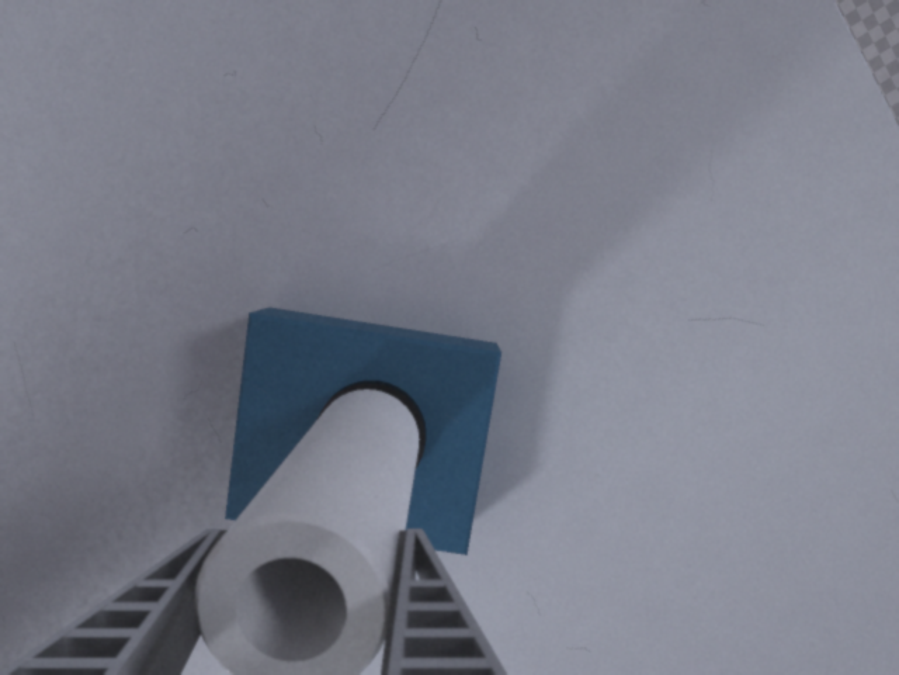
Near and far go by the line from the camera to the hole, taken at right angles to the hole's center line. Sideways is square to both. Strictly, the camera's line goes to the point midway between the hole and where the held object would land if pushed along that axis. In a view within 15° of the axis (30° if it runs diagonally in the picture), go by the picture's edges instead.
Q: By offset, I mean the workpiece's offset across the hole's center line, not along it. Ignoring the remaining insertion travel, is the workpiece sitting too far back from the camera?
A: No.
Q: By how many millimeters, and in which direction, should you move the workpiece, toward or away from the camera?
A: 1.3 mm away from the camera
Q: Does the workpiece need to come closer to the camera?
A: No.
